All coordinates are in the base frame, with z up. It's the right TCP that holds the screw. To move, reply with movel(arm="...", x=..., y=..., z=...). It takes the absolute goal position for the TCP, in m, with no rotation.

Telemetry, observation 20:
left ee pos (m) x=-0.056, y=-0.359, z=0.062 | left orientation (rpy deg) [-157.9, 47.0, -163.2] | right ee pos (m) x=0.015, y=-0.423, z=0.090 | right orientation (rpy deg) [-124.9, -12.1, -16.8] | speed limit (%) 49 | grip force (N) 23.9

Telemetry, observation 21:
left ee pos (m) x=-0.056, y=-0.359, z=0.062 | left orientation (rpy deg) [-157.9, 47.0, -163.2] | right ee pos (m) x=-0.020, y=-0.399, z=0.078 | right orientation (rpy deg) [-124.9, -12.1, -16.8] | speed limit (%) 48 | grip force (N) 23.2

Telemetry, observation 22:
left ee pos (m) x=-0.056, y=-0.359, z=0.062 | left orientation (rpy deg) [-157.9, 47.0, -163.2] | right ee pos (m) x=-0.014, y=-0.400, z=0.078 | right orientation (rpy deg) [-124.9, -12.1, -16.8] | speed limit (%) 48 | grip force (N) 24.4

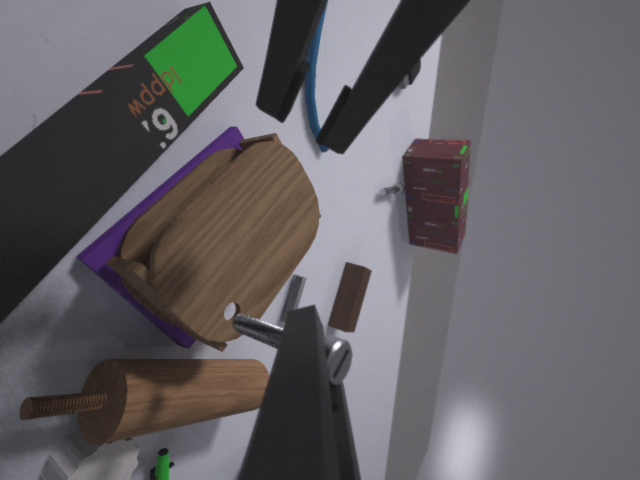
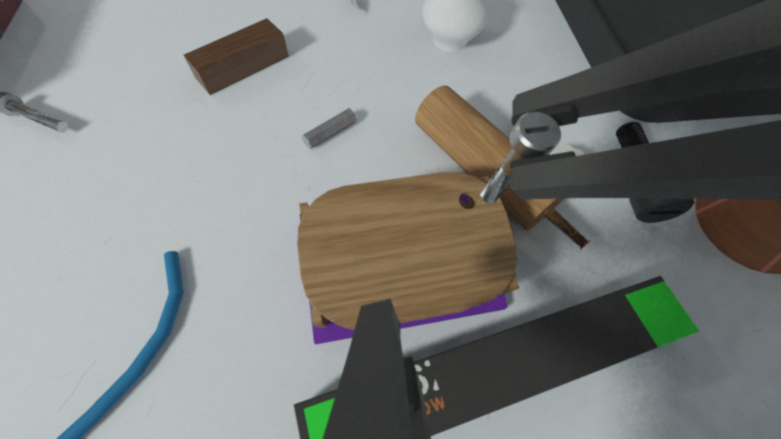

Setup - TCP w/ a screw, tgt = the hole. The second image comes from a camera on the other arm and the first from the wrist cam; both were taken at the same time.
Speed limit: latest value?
48%
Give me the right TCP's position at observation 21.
x=-0.020, y=-0.399, z=0.078
